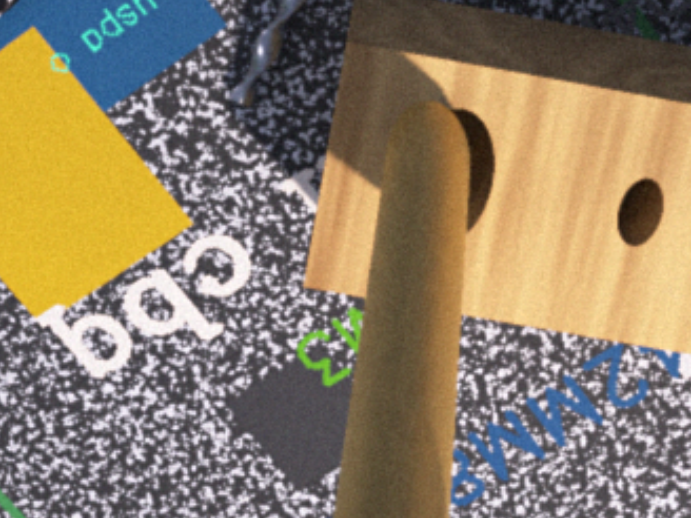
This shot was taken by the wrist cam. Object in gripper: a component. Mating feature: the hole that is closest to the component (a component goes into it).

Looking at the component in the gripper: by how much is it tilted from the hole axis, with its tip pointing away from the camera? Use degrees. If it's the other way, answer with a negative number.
-10
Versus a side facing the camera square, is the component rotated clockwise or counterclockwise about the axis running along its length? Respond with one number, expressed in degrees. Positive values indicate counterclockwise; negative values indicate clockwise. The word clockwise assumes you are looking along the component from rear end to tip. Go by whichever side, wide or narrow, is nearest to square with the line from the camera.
+5
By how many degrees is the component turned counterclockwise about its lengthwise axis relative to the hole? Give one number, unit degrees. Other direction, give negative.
+10
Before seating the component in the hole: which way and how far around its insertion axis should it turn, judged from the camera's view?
clockwise 10°
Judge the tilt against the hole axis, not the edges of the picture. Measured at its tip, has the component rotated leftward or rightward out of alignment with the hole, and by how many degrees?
Rightward, 3°
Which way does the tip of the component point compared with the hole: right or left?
Right
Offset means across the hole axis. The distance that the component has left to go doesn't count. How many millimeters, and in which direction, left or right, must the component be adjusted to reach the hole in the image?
2.8 mm, right
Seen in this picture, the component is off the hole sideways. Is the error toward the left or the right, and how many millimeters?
Toward the left, 2.8 mm
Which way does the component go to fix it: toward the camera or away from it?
Away from the camera, 3.1 mm.
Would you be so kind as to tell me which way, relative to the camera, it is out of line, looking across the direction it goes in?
Toward the camera
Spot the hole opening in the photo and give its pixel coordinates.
[448, 178]
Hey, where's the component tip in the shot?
[427, 164]
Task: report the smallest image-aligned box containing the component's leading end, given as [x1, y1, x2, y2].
[386, 101, 469, 224]
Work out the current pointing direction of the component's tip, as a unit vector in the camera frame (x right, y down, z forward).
[0.07, -0.52, 0.85]
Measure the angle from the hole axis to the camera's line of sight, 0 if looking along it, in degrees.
21 degrees
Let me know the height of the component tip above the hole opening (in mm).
2.8 mm
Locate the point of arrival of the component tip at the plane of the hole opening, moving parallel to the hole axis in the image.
[427, 157]
